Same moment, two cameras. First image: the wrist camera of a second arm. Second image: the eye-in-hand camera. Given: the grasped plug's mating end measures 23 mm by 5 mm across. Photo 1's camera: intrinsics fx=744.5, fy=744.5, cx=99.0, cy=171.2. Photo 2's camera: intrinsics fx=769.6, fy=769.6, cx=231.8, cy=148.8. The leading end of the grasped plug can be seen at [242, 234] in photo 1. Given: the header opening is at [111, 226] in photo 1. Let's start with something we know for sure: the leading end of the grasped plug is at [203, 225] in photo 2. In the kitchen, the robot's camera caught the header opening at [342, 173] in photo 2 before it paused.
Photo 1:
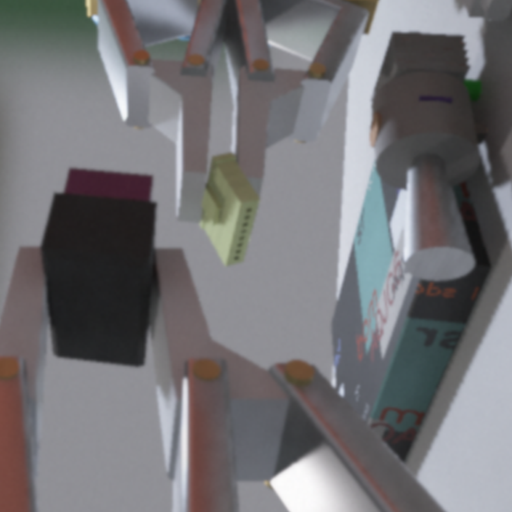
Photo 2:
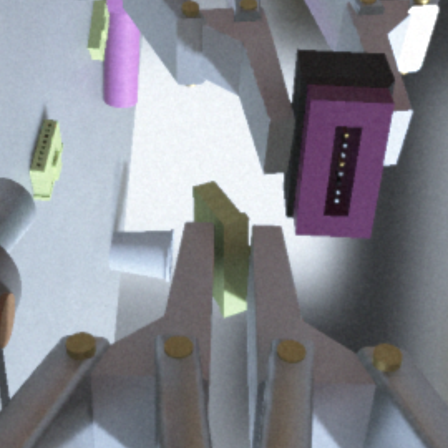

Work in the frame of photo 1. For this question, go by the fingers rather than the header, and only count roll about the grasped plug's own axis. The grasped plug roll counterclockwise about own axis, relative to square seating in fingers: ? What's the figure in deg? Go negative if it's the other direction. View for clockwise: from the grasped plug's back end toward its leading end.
+3
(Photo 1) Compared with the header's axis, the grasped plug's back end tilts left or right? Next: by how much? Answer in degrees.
27 deg left
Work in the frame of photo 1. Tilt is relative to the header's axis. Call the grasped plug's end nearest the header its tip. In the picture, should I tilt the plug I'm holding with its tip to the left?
Yes
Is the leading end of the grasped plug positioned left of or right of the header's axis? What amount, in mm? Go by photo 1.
30 mm right
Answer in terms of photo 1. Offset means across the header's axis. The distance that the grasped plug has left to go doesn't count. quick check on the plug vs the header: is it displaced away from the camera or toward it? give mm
away from the camera, 9 mm
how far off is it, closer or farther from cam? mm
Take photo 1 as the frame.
farther, 9 mm
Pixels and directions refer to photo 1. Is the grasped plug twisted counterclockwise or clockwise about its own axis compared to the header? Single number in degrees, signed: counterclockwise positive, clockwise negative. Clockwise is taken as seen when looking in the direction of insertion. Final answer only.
+3
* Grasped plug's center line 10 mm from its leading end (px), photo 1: [224, 205]
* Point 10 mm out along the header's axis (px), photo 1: [117, 194]
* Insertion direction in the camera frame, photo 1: [-0.14, 0.71, -0.69]
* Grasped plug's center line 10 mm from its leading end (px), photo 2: [223, 252]
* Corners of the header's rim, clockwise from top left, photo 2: [335, 126], [362, 127], [348, 216], [323, 215]
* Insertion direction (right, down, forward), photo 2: [0.00, -0.52, 0.86]
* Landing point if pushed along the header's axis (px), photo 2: [205, 201]
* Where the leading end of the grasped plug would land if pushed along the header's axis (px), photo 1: [242, 265]
